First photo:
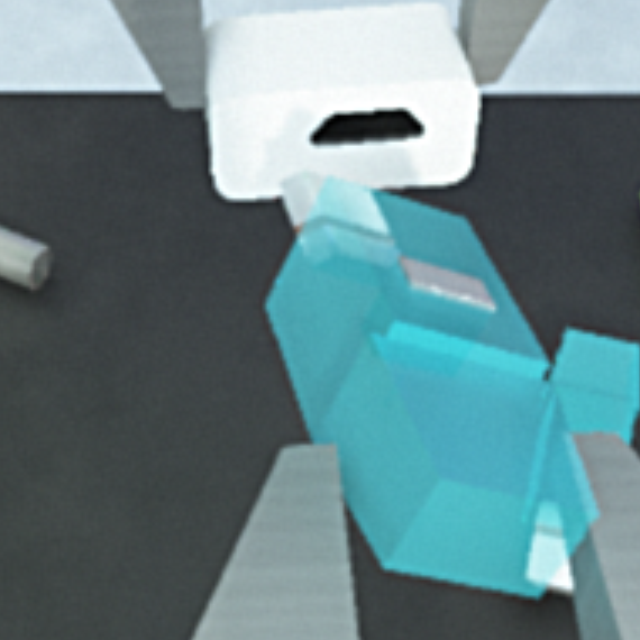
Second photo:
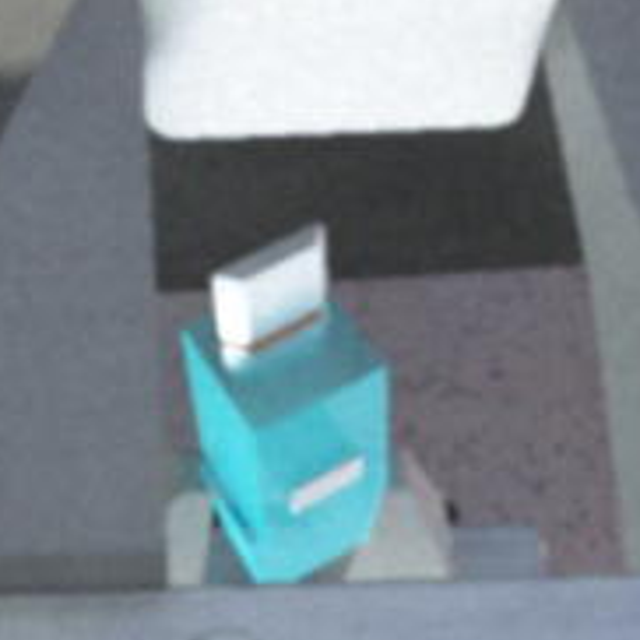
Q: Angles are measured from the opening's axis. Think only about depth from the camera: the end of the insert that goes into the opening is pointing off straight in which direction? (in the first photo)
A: Away from the camera
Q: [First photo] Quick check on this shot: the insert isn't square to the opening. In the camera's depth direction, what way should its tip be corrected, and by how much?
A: Toward the camera, 5°
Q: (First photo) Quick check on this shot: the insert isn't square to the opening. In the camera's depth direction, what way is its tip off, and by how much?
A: Away from the camera, 5°
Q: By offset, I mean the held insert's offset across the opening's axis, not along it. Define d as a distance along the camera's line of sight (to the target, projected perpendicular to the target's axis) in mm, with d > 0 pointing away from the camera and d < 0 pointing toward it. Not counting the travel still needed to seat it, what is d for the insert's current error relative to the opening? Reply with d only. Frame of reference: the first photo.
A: -8.8
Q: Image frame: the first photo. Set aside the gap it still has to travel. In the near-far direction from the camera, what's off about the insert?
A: It's too near the camera.
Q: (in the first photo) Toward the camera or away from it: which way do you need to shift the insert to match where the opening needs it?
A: Away
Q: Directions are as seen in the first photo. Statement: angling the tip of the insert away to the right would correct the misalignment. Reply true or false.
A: true
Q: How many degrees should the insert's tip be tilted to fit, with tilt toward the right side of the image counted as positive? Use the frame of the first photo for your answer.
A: 7°
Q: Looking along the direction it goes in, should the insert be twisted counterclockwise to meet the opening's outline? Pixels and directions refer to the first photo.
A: Yes.
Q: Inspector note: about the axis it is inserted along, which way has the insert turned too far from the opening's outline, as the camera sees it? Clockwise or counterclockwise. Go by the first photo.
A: clockwise
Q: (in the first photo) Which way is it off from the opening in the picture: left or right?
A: Left
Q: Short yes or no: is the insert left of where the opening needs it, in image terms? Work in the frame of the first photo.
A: Yes
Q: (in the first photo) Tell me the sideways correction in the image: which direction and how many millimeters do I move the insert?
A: Right, 7.3 mm
